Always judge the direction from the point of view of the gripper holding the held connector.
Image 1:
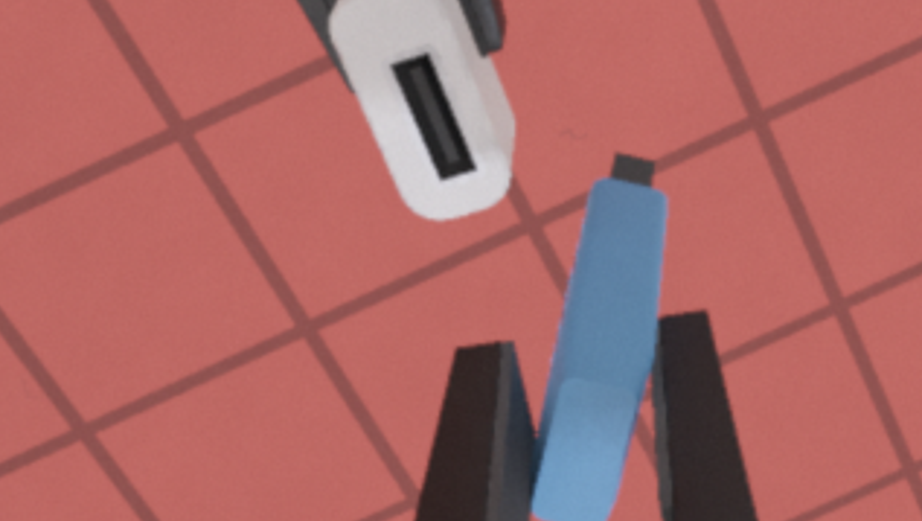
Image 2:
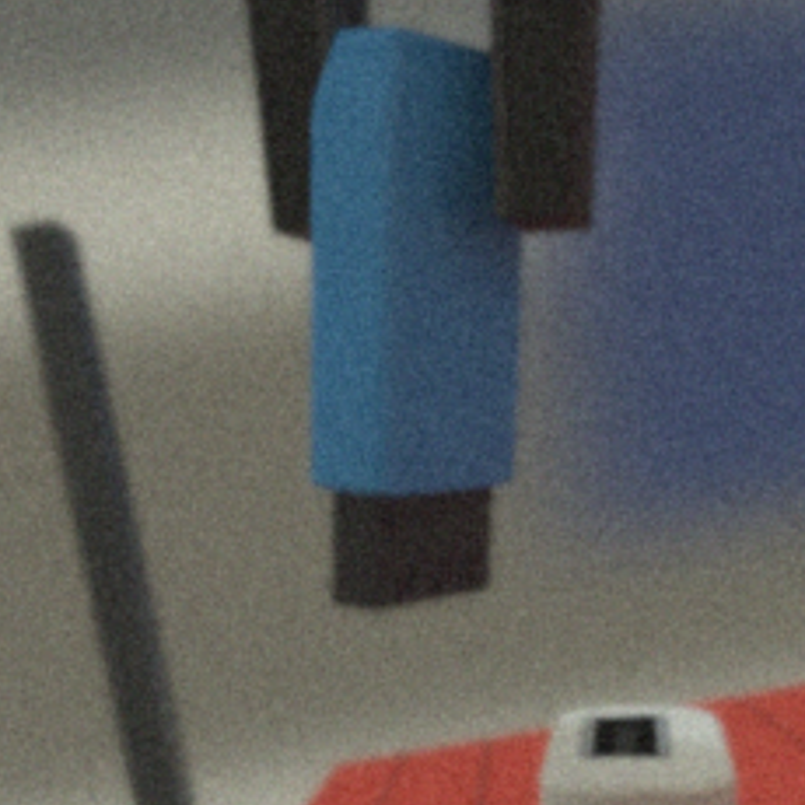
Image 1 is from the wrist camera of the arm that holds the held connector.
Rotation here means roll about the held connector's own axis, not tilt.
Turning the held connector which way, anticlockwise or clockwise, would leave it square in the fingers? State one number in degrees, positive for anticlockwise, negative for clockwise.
+22
